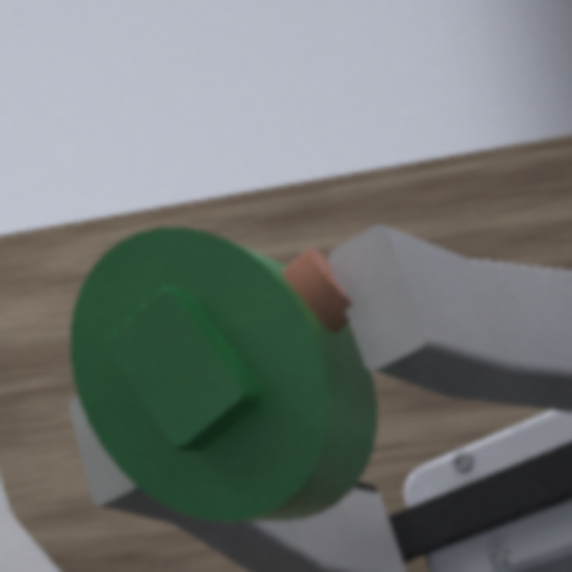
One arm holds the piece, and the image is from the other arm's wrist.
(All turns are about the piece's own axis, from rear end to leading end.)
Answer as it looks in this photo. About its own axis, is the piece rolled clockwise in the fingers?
No
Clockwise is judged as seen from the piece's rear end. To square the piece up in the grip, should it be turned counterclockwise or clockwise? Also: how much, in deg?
Counterclockwise, 14 degrees
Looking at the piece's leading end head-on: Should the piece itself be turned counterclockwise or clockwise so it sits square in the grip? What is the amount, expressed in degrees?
Clockwise, 14 degrees
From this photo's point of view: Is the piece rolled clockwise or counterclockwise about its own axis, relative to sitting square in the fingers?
Counterclockwise
